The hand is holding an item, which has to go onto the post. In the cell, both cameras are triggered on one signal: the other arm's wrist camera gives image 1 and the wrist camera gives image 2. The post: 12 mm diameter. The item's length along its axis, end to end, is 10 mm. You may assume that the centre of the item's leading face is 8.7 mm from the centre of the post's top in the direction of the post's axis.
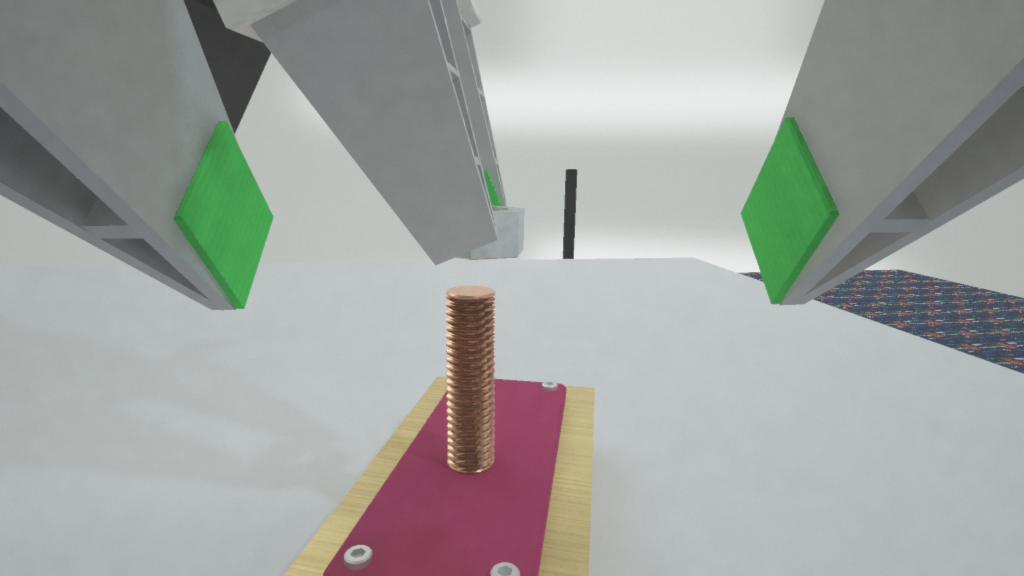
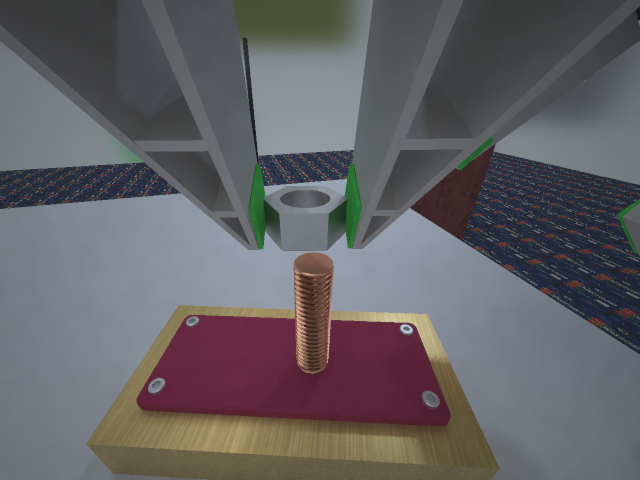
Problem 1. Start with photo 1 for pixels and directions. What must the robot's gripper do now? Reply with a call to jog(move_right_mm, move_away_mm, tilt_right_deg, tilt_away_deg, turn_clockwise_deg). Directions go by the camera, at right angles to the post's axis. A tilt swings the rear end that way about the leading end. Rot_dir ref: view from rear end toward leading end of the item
jog(-2.2, -2.0, 0, 0, 0)

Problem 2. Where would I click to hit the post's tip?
(470, 290)

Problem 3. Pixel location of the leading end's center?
(480, 252)

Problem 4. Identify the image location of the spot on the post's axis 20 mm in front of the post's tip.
(470, 204)

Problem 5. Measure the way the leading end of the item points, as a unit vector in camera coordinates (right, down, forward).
[-0.02, 0.98, 0.21]

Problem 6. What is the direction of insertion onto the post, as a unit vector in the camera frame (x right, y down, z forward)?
[-0.02, 0.98, 0.22]

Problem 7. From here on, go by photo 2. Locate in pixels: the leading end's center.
(305, 232)

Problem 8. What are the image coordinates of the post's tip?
(313, 262)

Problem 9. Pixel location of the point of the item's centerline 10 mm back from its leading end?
(305, 198)

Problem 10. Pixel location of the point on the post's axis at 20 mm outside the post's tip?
(314, 196)

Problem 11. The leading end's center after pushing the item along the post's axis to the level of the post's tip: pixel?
(305, 258)

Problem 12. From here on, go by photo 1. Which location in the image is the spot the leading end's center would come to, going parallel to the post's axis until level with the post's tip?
(480, 288)

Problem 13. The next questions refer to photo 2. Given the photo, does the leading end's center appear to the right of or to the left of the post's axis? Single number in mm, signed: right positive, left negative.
-2.3
